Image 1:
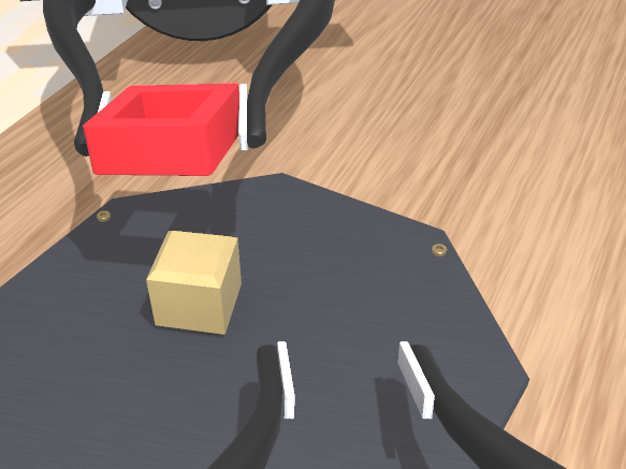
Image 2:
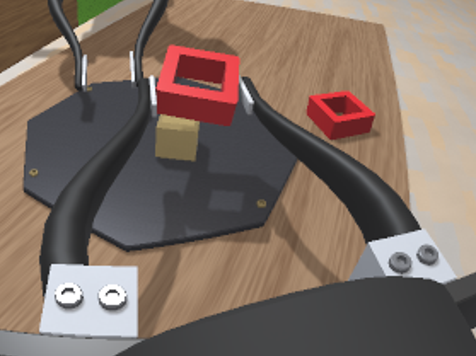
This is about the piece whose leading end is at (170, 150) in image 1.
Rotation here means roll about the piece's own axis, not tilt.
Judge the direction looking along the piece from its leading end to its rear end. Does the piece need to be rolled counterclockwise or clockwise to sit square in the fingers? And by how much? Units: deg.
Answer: clockwise, 13°
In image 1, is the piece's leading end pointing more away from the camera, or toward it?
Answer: away
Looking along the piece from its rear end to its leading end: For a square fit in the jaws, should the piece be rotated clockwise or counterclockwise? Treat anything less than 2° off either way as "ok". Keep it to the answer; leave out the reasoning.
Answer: counterclockwise
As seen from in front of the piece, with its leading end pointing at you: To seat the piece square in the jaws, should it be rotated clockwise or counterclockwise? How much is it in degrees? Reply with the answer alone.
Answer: clockwise, 13°
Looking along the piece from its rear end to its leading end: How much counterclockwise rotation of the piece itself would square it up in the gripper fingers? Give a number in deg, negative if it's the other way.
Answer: 13
